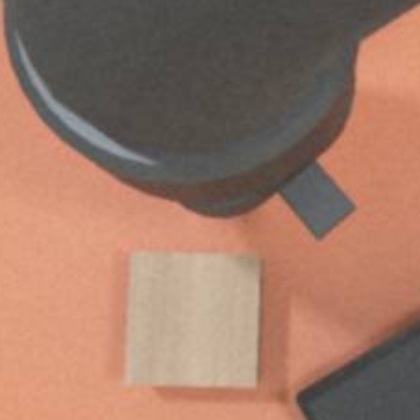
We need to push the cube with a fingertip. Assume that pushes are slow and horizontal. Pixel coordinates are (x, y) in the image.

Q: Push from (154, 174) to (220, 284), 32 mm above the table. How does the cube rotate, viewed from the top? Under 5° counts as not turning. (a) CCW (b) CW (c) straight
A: b

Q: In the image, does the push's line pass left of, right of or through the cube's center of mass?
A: Right of it

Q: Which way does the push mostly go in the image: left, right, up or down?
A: down
